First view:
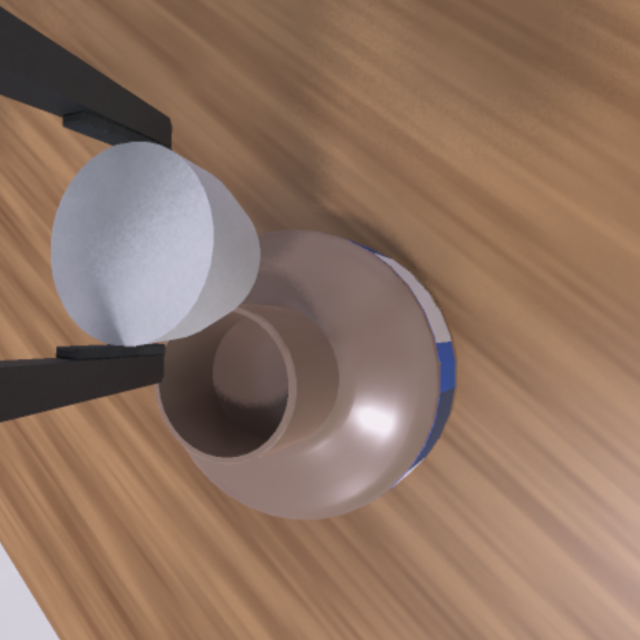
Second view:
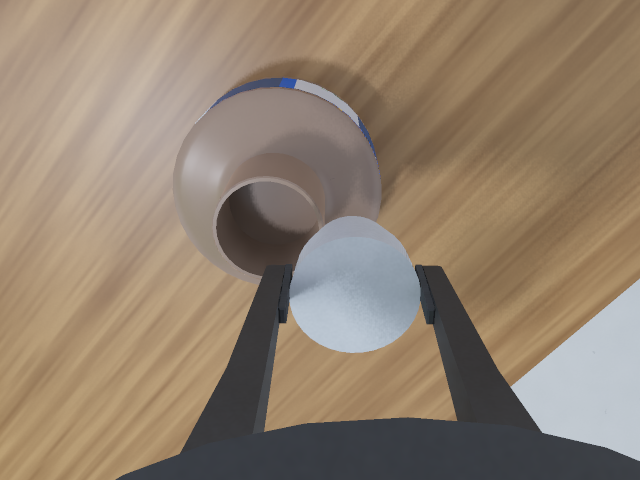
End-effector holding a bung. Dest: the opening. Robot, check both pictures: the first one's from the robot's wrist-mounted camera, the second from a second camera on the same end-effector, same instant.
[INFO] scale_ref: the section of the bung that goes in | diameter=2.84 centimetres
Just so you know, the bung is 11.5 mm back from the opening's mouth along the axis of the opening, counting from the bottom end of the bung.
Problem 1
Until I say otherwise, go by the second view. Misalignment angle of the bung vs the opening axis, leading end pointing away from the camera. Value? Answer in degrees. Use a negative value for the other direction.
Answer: 0
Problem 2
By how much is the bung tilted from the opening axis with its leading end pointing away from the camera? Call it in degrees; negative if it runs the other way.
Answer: 0
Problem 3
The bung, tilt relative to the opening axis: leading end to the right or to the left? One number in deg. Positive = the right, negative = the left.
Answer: 0
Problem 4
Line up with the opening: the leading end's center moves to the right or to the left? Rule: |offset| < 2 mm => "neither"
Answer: Left
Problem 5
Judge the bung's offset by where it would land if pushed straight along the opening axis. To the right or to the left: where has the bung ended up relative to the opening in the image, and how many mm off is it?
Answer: To the right, 23.5 mm
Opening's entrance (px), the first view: (219, 383)
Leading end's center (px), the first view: (203, 258)
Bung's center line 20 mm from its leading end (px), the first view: (137, 246)
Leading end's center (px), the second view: (352, 255)
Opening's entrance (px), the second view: (267, 230)
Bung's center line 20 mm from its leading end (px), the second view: (354, 290)
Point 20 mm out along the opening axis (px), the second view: (259, 261)
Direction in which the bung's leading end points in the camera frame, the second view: [0.02, -0.40, 0.92]
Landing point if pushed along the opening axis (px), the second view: (350, 237)
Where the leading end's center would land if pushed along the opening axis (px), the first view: (233, 263)
